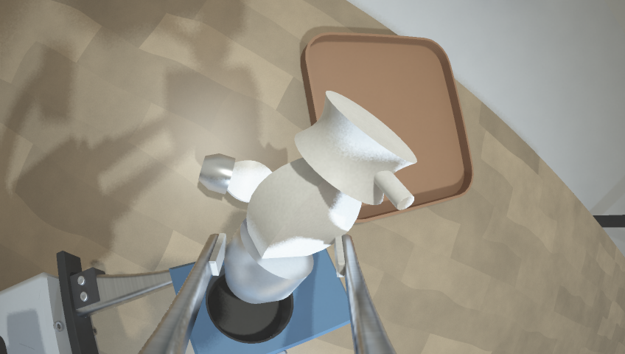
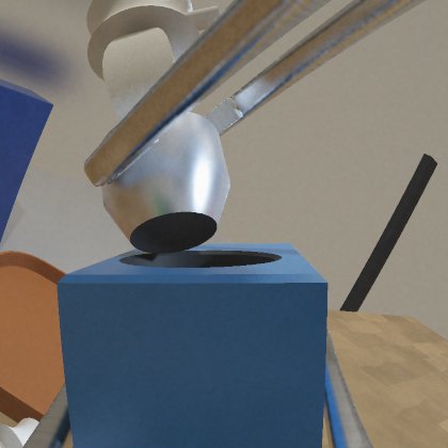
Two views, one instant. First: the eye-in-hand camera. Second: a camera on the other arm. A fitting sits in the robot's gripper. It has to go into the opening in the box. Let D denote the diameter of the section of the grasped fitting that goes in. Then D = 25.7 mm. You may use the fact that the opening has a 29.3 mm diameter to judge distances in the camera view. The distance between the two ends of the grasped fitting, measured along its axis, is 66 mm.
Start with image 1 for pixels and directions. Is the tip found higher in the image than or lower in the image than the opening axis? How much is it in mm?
Higher, 4.9 mm
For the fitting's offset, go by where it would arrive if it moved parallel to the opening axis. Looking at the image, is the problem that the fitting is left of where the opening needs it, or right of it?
It's left of it.
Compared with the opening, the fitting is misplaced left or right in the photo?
Left
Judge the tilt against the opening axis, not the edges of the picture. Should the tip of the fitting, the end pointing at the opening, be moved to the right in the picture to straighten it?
Yes
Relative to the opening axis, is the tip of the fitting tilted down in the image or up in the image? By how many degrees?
Down, 23°
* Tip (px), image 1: (248, 282)
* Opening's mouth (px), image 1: (250, 299)
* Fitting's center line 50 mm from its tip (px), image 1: (336, 171)
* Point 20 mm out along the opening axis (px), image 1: (257, 285)
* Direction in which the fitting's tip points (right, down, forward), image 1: [-0.56, 0.73, 0.39]
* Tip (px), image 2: (173, 234)
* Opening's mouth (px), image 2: (200, 257)
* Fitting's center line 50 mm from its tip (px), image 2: (145, 55)
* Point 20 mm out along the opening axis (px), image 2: (199, 151)
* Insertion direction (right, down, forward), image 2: [0.01, 0.99, 0.10]
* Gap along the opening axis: 4.4 mm
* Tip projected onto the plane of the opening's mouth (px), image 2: (174, 257)
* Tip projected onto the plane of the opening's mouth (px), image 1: (246, 285)
